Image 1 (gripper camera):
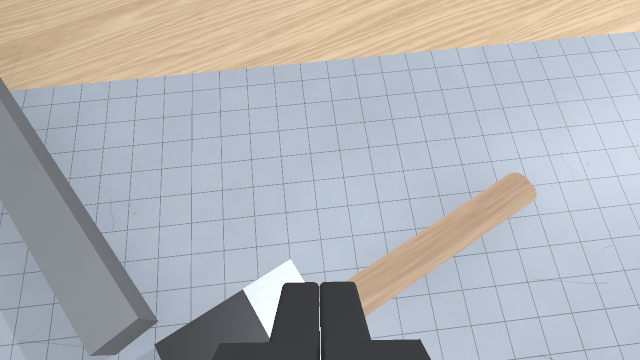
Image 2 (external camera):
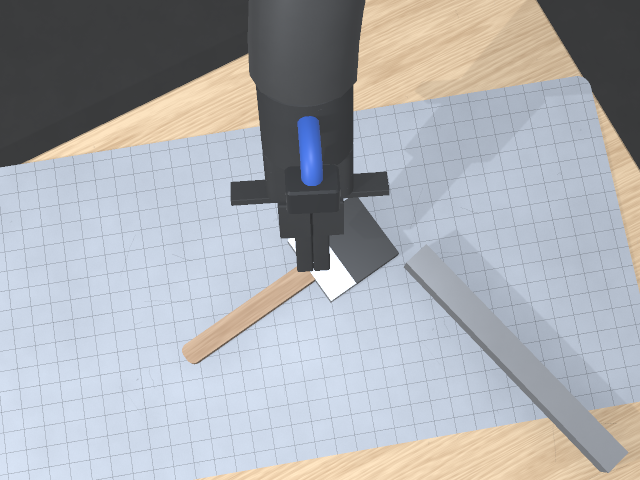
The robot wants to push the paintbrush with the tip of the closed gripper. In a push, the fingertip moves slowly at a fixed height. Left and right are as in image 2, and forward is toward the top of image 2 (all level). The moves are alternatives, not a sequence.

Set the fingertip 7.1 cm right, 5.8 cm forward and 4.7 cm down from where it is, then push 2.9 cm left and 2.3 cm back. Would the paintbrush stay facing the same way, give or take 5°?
Yes

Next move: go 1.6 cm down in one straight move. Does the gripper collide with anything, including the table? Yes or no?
No

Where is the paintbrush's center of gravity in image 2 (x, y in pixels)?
(309, 271)
